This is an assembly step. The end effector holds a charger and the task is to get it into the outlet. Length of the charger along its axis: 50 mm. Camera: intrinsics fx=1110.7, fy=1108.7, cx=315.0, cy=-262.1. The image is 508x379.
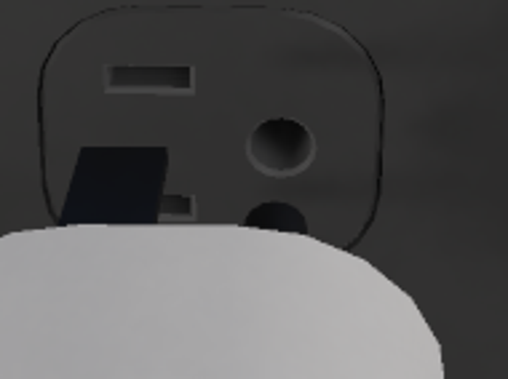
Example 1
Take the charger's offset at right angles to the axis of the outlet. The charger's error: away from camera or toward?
Toward the camera.
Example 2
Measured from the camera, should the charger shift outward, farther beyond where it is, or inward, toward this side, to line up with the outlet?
Outward
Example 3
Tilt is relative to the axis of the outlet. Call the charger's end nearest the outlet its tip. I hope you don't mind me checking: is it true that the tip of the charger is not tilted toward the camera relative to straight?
No
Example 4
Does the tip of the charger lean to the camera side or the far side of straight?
It leans to the camera side, by 2.2°.
